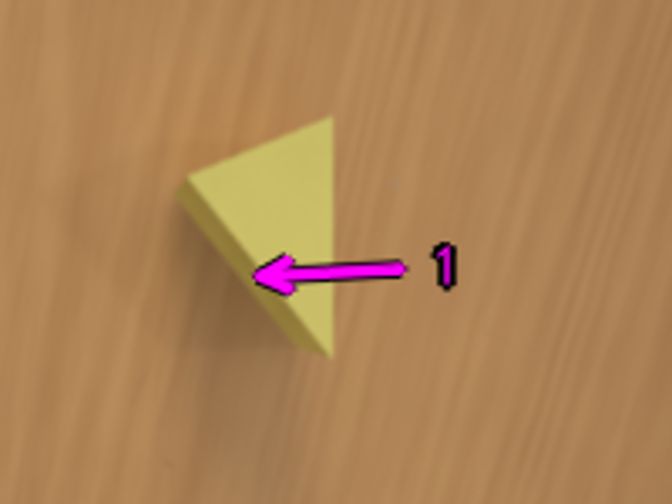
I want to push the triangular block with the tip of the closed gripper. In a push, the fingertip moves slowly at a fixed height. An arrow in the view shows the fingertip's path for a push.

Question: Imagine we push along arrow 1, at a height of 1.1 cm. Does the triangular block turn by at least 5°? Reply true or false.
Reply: true
